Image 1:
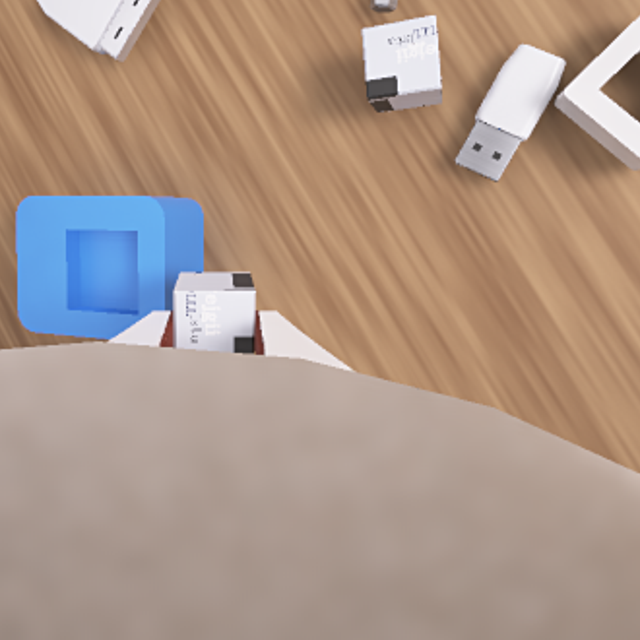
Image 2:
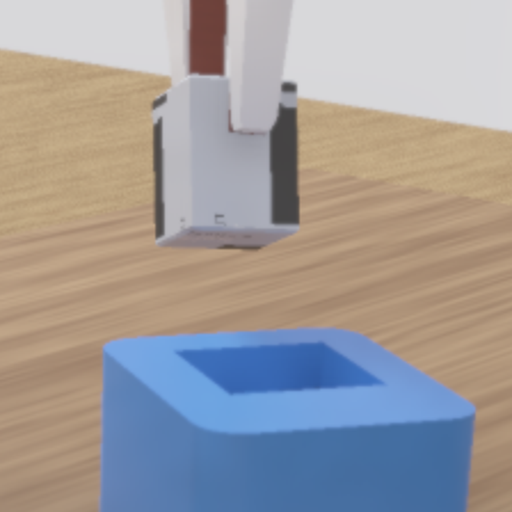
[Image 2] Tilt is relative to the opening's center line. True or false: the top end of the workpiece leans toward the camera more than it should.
False

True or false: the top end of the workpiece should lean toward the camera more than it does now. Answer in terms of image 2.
True

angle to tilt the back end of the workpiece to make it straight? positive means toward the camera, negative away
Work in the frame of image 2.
+21°

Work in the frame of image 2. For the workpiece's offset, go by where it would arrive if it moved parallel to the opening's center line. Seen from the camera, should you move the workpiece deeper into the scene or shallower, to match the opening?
Shallower

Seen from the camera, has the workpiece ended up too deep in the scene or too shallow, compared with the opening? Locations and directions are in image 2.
Too deep

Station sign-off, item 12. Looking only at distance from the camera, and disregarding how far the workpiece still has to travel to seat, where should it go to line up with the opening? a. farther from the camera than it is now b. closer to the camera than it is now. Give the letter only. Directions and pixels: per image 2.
b

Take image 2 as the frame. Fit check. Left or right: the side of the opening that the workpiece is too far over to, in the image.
Left

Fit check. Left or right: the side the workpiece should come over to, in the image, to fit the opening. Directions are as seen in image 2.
Right

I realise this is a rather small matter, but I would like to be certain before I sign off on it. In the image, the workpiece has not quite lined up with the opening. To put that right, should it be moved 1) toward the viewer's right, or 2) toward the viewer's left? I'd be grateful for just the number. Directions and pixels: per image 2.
1

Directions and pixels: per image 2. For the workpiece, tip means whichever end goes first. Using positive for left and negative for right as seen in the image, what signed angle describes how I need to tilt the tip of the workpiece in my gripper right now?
4°
